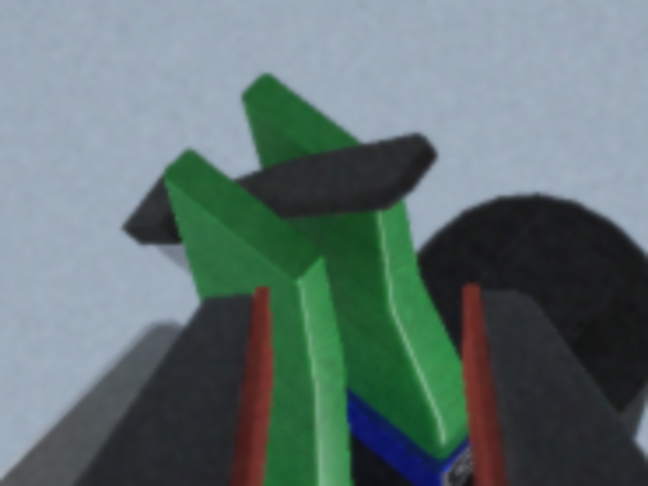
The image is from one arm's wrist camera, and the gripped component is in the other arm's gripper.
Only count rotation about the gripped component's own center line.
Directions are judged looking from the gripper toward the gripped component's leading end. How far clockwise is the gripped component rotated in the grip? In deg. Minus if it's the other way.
7.7
